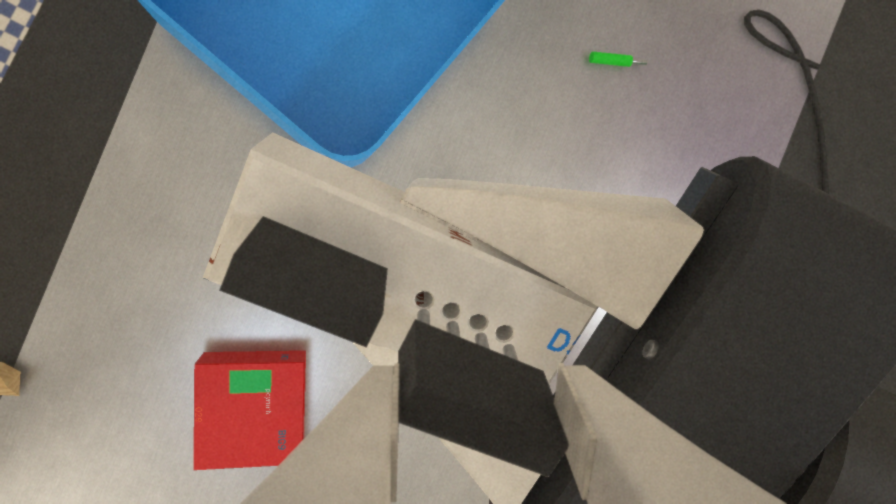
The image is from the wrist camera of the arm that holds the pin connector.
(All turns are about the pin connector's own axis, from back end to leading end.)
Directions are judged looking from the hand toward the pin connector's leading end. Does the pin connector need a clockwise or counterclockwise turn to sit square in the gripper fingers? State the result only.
Counterclockwise
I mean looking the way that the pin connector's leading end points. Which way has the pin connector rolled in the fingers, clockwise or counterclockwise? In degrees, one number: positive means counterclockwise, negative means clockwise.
-24
